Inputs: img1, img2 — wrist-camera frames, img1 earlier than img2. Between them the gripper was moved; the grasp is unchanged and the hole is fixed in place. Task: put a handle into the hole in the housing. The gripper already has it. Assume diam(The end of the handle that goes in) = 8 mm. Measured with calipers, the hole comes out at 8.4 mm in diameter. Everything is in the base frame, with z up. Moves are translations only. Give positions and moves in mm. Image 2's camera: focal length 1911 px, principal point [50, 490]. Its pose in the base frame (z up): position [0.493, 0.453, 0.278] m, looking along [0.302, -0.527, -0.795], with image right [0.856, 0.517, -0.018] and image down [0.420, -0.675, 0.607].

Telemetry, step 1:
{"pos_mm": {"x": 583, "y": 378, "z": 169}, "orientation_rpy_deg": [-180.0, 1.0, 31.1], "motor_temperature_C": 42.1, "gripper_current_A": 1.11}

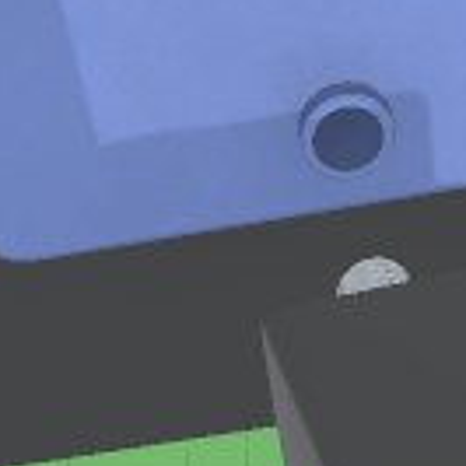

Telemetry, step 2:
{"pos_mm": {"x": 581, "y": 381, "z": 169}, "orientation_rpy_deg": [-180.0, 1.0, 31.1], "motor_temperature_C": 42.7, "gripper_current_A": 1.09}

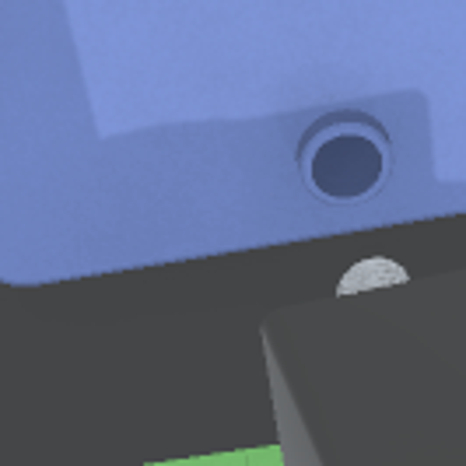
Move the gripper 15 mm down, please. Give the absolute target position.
{"x": 581, "y": 381, "z": 154}
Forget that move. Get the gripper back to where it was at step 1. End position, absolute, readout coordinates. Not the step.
{"x": 583, "y": 378, "z": 169}
